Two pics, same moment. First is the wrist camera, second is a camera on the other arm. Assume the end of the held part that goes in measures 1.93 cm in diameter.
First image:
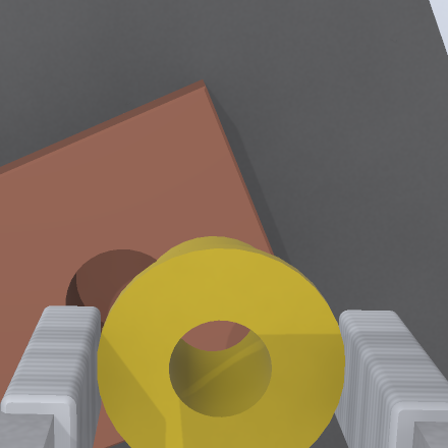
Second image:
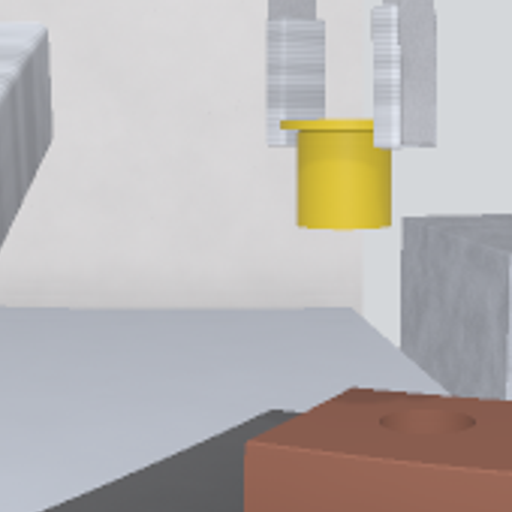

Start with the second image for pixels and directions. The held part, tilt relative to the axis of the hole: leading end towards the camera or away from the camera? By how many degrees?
0 degrees
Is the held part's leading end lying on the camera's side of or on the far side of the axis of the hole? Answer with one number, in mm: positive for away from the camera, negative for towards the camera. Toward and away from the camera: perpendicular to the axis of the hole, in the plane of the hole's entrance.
+1
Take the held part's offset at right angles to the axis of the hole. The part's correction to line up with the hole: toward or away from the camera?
Toward
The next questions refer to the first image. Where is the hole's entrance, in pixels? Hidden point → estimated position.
[123, 305]
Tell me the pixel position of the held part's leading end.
[212, 310]
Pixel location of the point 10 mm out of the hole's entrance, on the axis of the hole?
[120, 323]
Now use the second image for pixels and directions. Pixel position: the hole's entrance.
[427, 421]
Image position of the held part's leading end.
[343, 225]
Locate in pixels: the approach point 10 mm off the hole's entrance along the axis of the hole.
[428, 374]
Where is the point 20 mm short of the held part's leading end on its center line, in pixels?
[344, 126]
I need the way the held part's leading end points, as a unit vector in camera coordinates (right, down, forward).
[0.00, 0.99, -0.11]
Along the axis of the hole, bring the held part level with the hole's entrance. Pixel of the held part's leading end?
[341, 419]
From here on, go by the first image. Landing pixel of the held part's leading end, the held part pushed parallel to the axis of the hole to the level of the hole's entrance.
[204, 241]
